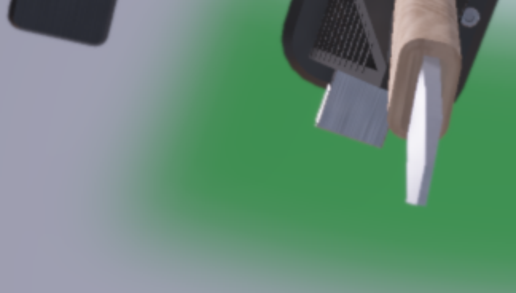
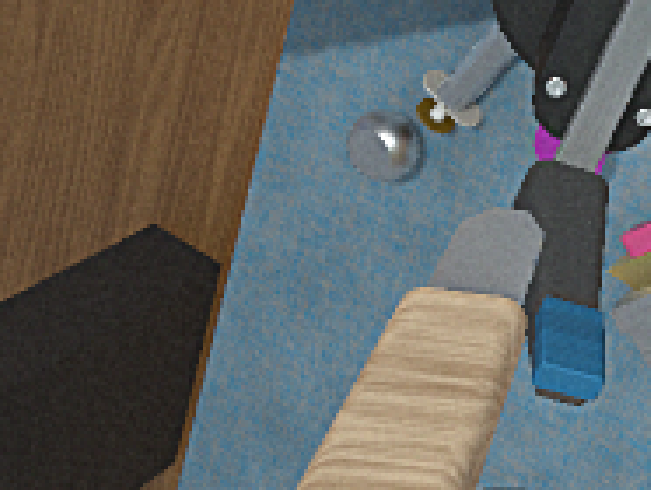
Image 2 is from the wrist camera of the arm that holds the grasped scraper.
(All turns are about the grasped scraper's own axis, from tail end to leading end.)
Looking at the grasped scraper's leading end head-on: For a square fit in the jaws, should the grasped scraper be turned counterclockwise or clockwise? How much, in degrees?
clockwise, 9°
